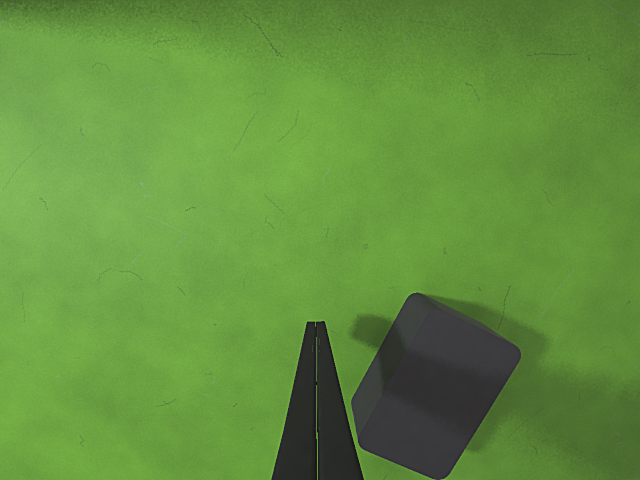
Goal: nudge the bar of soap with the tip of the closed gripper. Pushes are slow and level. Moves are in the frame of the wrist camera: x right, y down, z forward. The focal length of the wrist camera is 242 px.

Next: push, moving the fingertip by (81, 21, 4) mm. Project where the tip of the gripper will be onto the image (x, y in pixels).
(471, 368)

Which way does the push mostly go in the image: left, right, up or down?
right

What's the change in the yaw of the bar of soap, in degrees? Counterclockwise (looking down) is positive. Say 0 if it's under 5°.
-40

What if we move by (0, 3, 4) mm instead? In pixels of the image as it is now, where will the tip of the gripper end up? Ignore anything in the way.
(316, 334)

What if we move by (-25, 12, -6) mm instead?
(264, 362)

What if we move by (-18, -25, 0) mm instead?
(279, 281)
